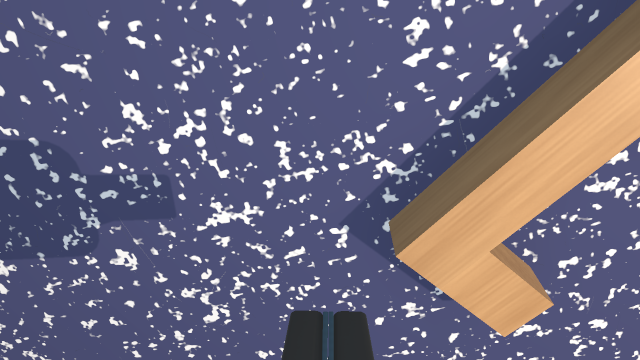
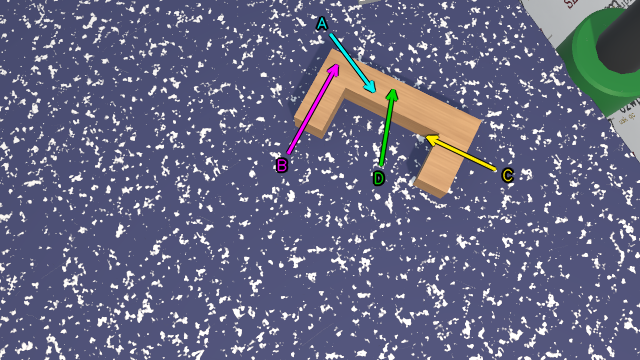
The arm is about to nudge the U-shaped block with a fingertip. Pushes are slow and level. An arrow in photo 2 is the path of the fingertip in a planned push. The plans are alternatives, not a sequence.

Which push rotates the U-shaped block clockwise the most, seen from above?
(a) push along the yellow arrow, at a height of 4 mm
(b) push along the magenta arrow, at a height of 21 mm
(b)

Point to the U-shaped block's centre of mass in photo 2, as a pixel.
[390, 115]
